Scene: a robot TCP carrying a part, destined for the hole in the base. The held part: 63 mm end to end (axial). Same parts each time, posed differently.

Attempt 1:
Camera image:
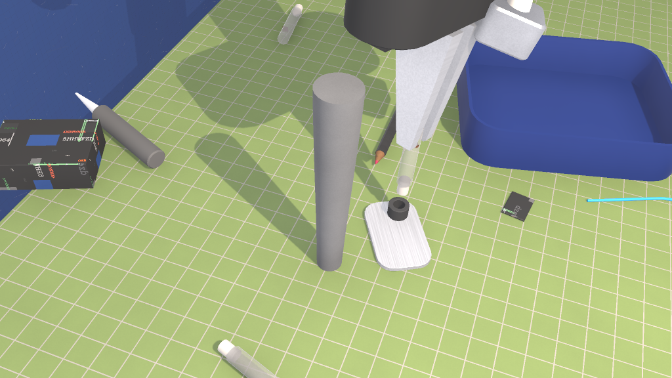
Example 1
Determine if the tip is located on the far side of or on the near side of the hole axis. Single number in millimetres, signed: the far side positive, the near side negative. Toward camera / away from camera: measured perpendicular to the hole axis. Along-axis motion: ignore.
1
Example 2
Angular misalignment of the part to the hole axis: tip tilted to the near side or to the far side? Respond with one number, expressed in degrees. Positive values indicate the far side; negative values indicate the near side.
-6
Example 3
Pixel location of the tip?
x=402, y=192
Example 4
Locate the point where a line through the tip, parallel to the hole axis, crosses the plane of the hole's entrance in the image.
x=400, y=203

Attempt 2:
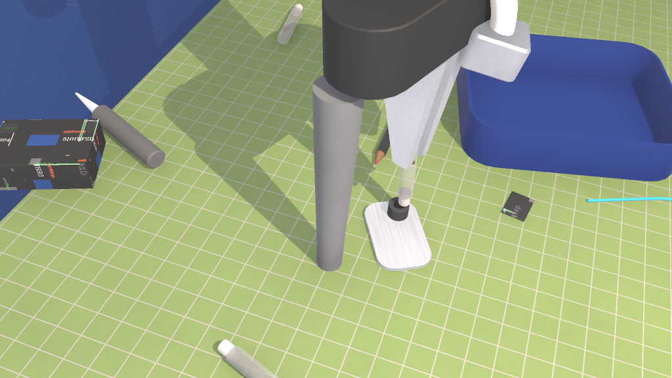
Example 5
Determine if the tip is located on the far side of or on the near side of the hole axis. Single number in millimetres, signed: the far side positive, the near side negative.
1
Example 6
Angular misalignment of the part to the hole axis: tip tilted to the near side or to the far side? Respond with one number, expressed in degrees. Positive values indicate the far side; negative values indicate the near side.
1
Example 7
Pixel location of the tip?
x=404, y=202
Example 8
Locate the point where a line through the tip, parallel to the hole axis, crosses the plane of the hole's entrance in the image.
x=403, y=204

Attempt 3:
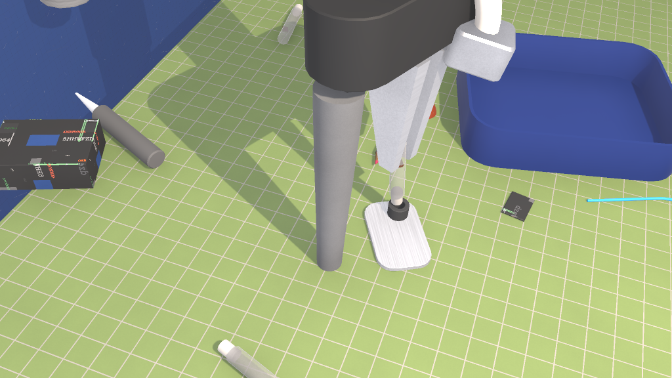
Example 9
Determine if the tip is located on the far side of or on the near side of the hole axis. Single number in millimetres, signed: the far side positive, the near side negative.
0
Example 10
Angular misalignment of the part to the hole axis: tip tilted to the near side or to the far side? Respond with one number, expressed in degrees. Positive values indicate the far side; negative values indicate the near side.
6
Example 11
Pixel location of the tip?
x=396, y=201
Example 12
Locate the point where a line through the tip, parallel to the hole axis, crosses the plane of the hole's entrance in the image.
x=396, y=203

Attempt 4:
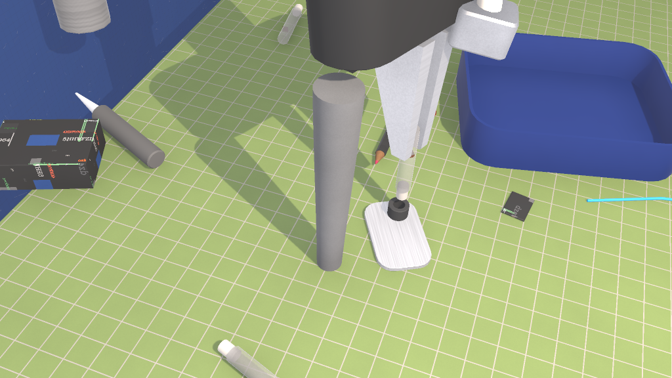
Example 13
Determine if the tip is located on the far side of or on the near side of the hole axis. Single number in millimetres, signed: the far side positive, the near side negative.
1
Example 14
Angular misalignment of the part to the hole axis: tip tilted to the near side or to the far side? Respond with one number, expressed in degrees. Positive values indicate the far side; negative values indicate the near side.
1
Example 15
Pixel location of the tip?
x=401, y=196
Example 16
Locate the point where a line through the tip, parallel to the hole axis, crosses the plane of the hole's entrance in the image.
x=400, y=202

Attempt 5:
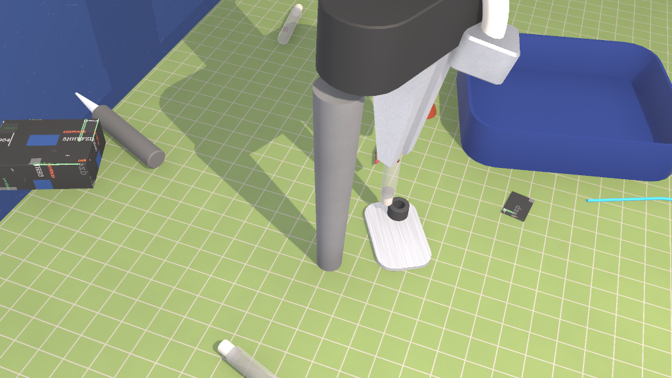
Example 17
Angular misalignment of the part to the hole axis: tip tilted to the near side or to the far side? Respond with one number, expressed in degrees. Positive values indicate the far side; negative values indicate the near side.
-1
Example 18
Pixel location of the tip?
x=386, y=202
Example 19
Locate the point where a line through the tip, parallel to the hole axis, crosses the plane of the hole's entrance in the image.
x=386, y=202

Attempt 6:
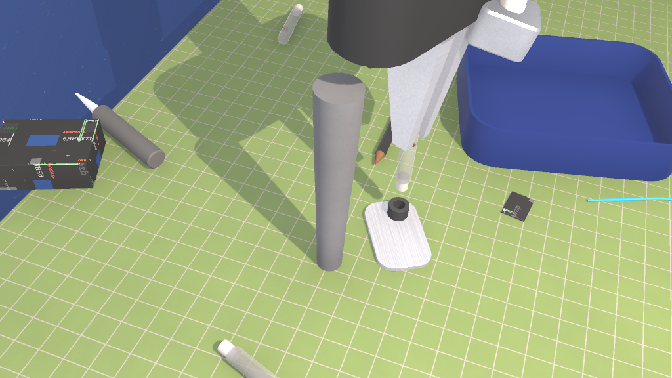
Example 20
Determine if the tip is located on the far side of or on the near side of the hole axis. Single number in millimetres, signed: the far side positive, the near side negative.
0
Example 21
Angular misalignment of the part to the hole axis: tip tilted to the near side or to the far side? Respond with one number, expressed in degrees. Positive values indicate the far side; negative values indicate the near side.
0
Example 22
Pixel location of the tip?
x=401, y=187
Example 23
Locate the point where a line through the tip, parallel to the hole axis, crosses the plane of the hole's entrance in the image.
x=399, y=204

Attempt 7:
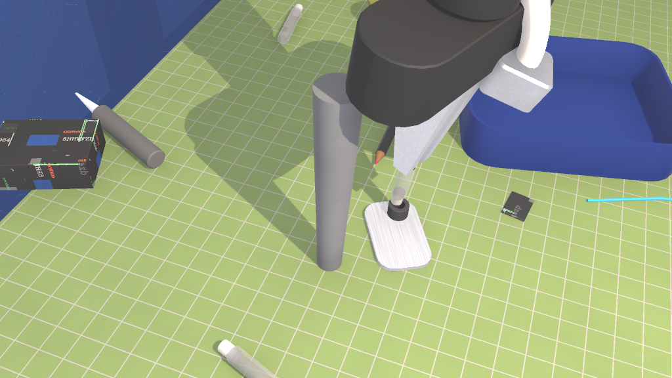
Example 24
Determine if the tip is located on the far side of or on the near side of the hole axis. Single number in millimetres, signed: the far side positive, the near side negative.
2
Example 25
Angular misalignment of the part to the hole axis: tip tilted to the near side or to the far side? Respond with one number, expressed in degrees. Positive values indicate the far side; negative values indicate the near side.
7
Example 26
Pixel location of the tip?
x=396, y=201
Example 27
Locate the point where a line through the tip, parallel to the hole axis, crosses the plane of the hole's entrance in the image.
x=396, y=202

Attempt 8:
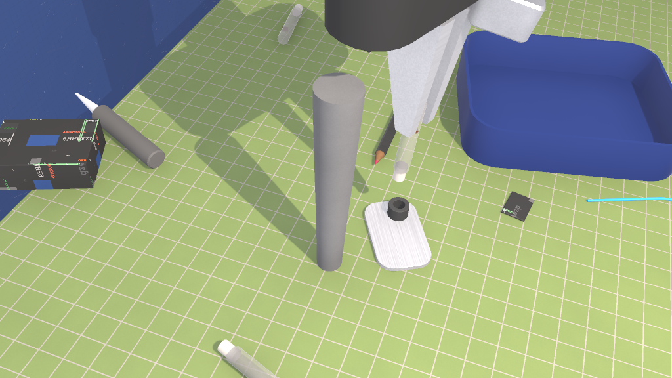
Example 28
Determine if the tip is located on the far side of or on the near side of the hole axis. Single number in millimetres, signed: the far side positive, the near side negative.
-5
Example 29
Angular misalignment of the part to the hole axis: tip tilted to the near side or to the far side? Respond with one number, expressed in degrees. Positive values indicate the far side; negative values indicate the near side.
-4
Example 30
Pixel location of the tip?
x=398, y=178
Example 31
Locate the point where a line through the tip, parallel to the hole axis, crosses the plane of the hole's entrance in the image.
x=393, y=207
